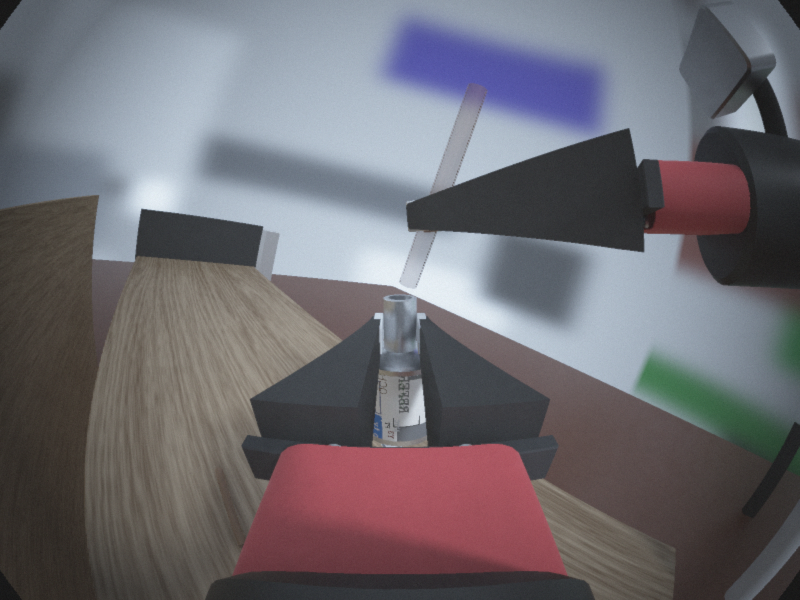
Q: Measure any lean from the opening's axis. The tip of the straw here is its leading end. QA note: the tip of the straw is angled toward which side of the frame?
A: Left
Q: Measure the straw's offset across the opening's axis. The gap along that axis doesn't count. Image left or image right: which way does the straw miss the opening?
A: Image right
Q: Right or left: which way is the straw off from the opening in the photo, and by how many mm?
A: Right, 4.6 mm
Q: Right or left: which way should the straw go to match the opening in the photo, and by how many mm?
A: Left, 4.6 mm
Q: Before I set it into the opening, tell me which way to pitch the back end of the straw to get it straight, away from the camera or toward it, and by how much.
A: Away from the camera by 12°
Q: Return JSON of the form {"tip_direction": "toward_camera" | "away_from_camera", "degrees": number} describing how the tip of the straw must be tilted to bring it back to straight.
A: {"tip_direction": "toward_camera", "degrees": 12}
